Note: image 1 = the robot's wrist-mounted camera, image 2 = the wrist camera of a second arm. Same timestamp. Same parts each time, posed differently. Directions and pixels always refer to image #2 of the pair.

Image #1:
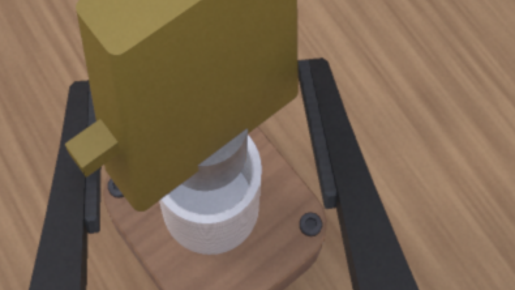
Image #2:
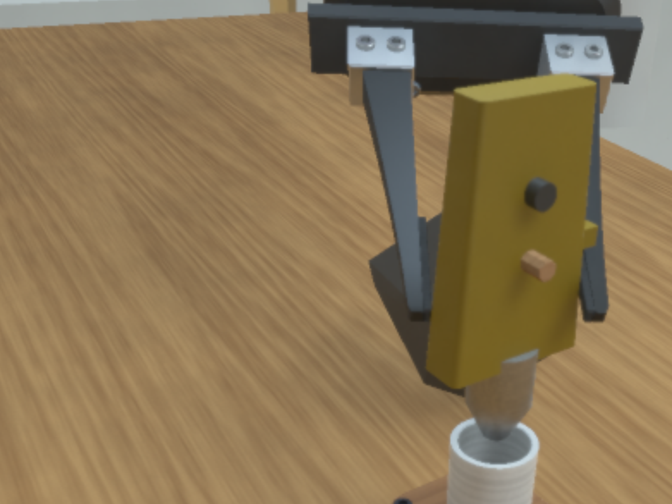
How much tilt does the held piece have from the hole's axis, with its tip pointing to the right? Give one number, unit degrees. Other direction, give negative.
0
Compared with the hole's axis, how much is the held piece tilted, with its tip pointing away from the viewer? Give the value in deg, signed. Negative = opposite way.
0
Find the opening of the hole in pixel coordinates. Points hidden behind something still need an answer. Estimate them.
(494, 441)
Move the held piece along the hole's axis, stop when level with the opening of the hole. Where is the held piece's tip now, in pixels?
(494, 441)
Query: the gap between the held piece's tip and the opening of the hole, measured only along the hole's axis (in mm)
2.5

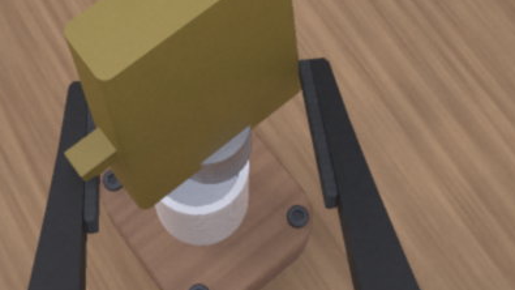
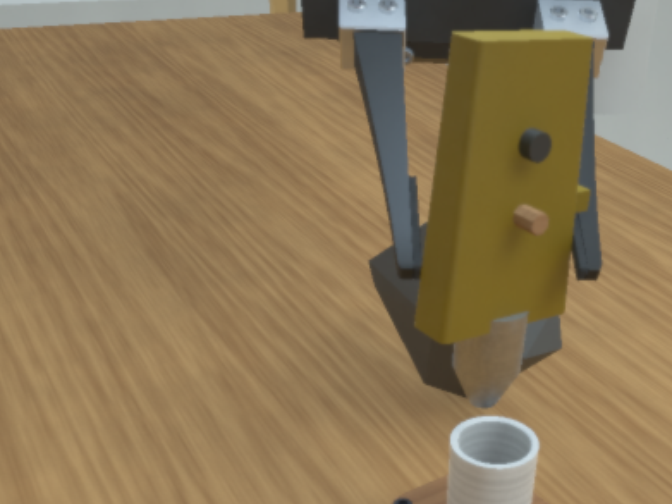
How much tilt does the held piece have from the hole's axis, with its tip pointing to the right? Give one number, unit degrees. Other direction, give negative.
-2
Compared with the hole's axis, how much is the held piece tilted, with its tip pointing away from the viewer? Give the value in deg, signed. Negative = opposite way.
-4
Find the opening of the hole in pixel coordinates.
(494, 441)
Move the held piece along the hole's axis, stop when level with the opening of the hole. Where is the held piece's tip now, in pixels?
(479, 436)
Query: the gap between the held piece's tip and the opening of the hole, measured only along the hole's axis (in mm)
10.5

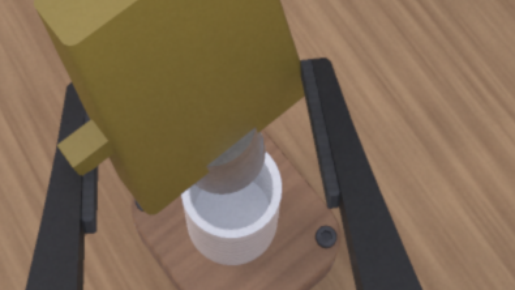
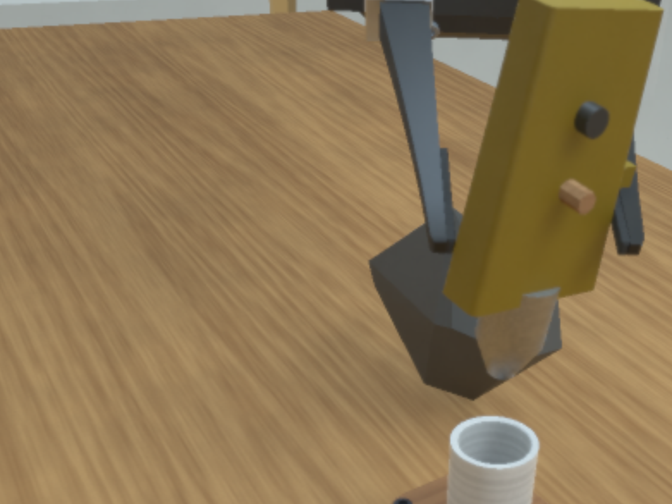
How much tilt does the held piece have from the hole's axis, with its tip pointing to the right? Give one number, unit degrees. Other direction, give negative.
-8
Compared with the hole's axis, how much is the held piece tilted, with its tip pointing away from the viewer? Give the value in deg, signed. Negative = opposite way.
2
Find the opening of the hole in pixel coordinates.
(494, 441)
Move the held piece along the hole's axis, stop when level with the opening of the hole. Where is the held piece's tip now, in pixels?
(494, 436)
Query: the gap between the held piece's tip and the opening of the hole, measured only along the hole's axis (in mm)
19.0

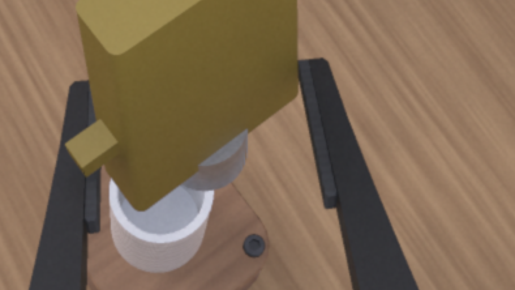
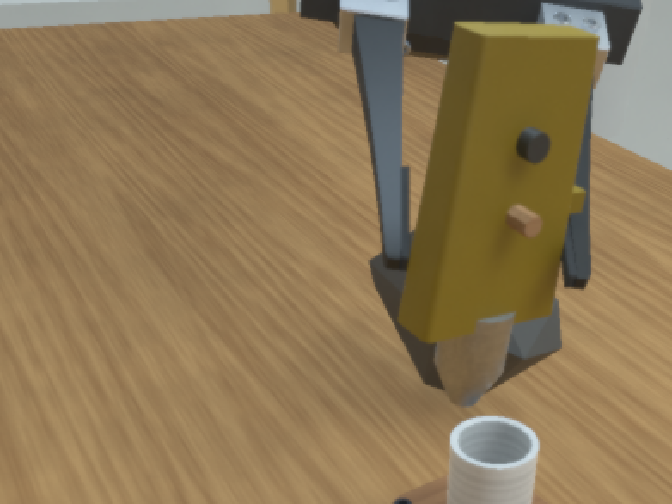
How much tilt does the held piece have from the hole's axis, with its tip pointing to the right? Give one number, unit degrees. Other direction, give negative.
-6
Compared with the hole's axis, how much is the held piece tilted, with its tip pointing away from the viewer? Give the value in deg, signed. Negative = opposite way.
-1
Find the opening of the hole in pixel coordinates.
(494, 441)
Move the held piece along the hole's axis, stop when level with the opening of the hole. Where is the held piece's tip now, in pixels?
(459, 442)
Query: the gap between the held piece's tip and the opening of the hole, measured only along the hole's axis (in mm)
13.0
